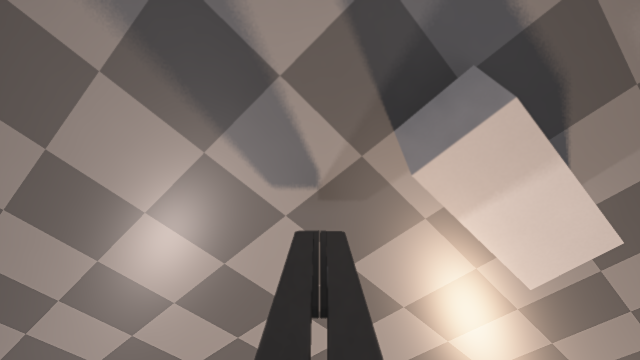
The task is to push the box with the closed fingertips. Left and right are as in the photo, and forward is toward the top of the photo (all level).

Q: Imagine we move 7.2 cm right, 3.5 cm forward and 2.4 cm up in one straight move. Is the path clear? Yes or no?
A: No

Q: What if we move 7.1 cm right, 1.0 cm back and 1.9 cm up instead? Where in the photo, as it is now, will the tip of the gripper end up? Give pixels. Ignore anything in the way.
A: [545, 299]
